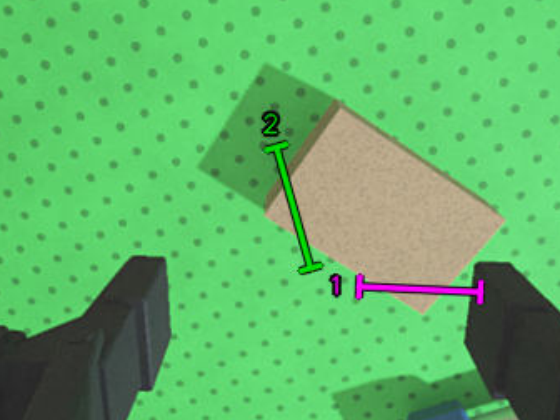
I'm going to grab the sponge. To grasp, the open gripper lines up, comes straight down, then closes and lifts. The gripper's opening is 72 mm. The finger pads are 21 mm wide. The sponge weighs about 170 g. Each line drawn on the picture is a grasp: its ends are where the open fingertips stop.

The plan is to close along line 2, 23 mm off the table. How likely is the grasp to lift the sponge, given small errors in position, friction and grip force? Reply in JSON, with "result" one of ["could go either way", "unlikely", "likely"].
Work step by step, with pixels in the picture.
Open fingertips: (276, 147) and (310, 268)
Way in: clear.
The fingers overlap it by 6 mm from their tips.
They meet a corner or a slope.
That's too steep for friction to hold.
Answer: {"result": "unlikely"}
